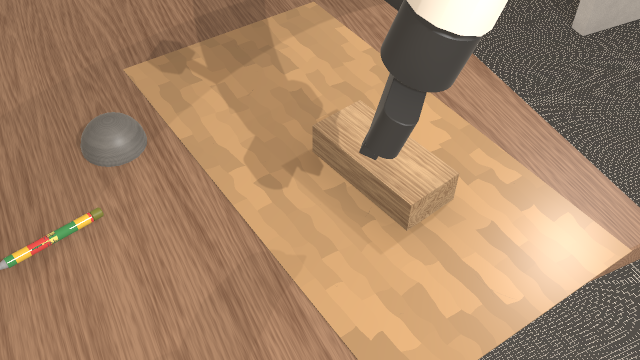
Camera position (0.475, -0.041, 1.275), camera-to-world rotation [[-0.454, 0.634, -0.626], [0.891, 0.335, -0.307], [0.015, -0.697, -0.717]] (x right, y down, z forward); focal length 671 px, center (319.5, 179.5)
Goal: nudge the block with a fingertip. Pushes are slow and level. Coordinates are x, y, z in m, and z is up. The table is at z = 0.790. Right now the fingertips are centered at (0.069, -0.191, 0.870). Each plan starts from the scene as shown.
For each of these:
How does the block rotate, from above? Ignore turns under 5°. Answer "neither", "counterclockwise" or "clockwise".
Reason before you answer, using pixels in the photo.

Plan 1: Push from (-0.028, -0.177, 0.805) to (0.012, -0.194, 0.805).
Center of mass: (381, 161)
Path: (416, 143) to (386, 161)
Looking along the push, its line passes 0.001 m left of the center of mass.
That leaves almost no lever to turn it.
Answer: neither

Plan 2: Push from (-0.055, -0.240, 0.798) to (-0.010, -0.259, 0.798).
Center of mass: (381, 161)
Path: (371, 115) to (337, 134)
Looking along the push, its line passes 0.068 m right of the center of mass.
Pushing on the right turns it counterclockwise.
Answer: counterclockwise

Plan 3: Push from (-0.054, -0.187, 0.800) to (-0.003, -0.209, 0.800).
Center of mass: (381, 161)
Path: (415, 129) to (377, 151)
Looking along the push, its line passes 0.019 m right of the center of mass.
Pushing on the right turns it counterclockwise.
Answer: counterclockwise

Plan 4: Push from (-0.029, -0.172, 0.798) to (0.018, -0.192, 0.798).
Center of mass: (381, 161)
Path: (420, 149) to (384, 171)
Looking along the push, its line passes 0.005 m left of the center of mass.
Pushing on the left turns it clockwise.
Answer: clockwise

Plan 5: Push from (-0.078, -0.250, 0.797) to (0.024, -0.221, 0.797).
Center of mass: (381, 161)
Path: (371, 101) to (355, 166)
Looking along the push, its line passes 0.026 m right of the center of mass.
Pushing on the right turns it counterclockwise.
Answer: counterclockwise
